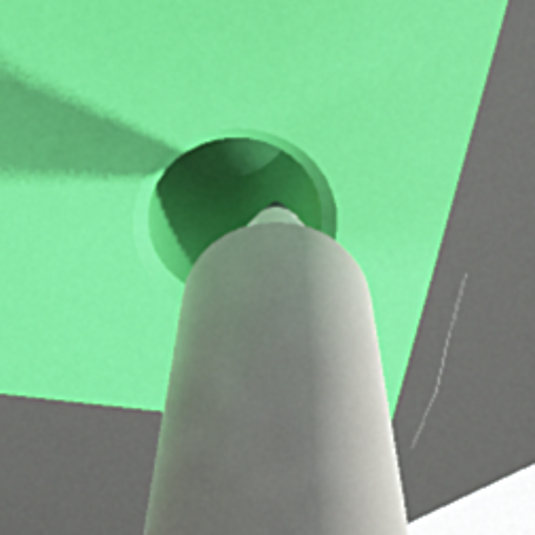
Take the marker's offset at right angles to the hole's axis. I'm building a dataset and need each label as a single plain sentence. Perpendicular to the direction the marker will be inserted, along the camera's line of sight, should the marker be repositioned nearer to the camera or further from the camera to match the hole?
It should be repositioned further from the camera.

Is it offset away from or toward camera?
Toward

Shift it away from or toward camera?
Away

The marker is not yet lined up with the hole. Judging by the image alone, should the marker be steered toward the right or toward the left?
Toward the left

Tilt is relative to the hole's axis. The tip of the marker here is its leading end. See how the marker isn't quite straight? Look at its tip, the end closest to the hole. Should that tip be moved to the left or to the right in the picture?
Left

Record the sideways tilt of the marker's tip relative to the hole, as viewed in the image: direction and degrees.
Right, 3.6°

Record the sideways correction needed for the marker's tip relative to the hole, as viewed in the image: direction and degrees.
Left, 3.6°

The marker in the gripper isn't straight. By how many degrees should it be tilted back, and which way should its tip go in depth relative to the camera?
3.5°, tip toward the camera

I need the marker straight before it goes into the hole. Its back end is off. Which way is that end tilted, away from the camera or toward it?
Toward the camera.

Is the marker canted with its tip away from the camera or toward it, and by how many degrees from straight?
Tip away from the camera, 3.5°
